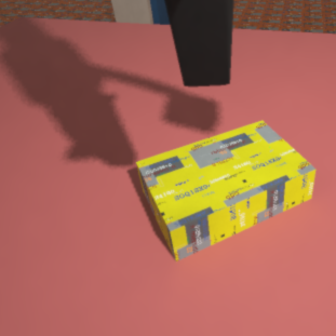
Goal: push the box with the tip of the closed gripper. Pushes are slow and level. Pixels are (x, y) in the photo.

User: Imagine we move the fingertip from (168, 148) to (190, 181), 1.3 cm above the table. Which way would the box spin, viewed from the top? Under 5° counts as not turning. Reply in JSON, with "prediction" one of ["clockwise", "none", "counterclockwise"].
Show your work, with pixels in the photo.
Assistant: In the photo, it goes mostly down.
The center of mass is at (225, 180).
The push's line passes left of the center of mass.
Pushing down, left of the center of mass, turns it counterclockwise.
Answer: {"prediction": "counterclockwise"}
